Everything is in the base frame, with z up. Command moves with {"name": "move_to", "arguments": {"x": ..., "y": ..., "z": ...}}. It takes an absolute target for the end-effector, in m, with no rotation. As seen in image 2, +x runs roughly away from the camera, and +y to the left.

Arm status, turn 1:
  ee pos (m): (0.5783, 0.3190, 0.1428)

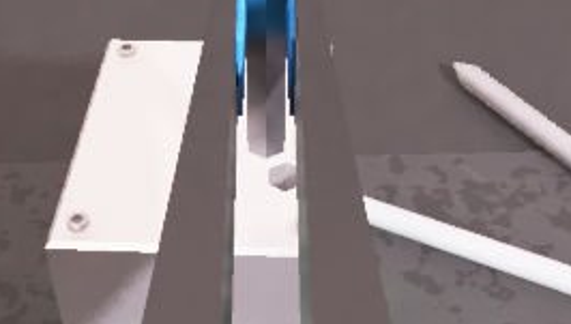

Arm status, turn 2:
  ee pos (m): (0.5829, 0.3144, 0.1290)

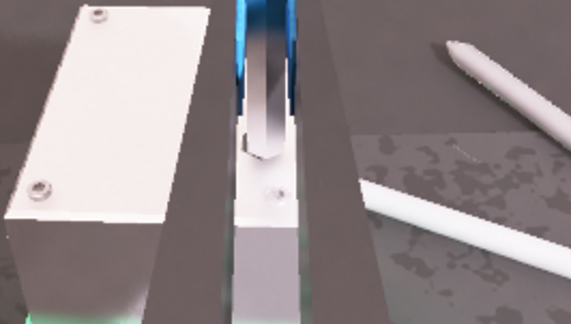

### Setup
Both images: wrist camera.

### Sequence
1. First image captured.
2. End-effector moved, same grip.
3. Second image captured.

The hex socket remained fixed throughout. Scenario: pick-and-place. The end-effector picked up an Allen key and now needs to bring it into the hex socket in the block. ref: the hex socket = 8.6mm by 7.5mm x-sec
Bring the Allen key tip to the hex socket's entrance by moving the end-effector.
{"name": "move_to", "arguments": {"x": 0.5850, "y": 0.3151, "z": 0.1278}}
